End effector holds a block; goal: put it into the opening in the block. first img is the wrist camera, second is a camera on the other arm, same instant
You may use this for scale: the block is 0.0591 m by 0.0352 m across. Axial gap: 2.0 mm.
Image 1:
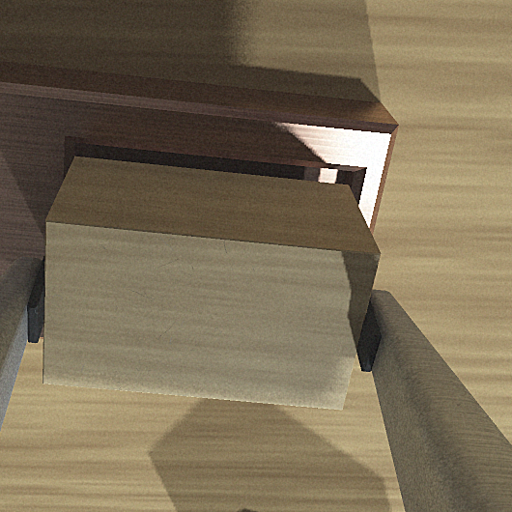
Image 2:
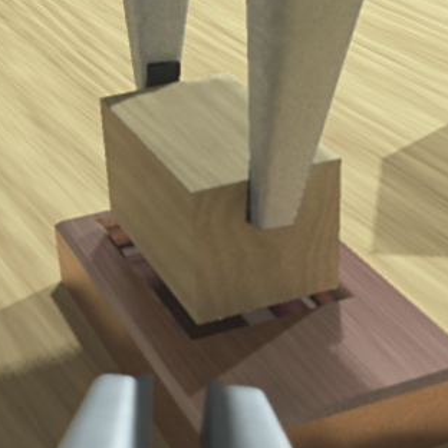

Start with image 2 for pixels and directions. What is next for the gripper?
It's lined up and straight, so slide it straight in.
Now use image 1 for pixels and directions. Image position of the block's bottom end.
(204, 242)
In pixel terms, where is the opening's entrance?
(207, 237)
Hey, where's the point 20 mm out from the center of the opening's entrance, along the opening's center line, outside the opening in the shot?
(208, 281)
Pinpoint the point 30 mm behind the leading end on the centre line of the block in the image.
(204, 314)
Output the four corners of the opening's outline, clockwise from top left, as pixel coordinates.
(73, 145), (356, 174), (325, 319), (68, 296)
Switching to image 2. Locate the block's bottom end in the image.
(217, 249)
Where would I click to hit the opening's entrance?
(215, 255)
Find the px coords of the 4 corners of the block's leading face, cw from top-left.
(110, 215), (233, 186), (338, 287), (198, 325)
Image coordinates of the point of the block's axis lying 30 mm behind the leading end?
(212, 136)
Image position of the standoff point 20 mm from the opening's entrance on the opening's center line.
(212, 182)
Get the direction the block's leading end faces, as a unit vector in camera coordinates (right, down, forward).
[0.05, 0.84, 0.54]
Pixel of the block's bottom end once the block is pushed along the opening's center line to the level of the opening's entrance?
(217, 256)
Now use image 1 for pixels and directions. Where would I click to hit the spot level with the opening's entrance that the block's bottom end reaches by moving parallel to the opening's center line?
(204, 239)
